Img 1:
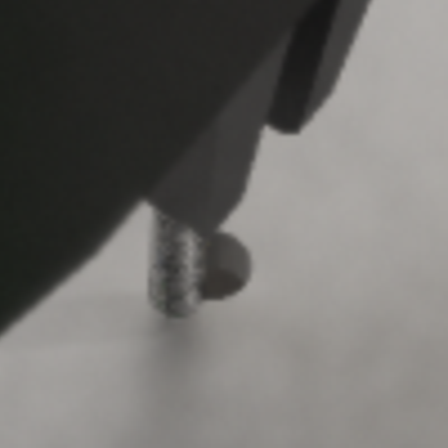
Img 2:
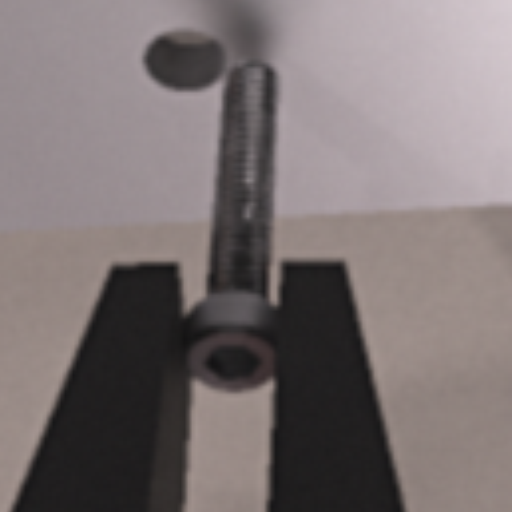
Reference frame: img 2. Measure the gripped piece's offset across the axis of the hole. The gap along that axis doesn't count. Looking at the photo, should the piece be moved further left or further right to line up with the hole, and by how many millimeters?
Further left, 3.5 mm
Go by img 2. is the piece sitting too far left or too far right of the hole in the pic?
too far right
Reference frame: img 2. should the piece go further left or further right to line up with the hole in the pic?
further left
